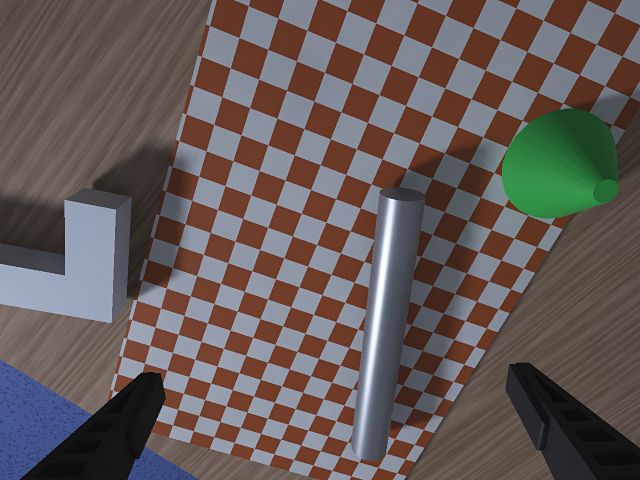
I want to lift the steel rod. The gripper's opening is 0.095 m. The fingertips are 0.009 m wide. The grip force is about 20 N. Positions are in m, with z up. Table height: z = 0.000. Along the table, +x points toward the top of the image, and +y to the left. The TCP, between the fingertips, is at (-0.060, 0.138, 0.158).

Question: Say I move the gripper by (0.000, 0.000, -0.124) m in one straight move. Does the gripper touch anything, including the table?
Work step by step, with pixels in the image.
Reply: Path of the gripper's tip: (333, 380) to (328, 221)
Height above the table: 0.158 m to 0.034 m
Nothing is in the way.
Answer: No
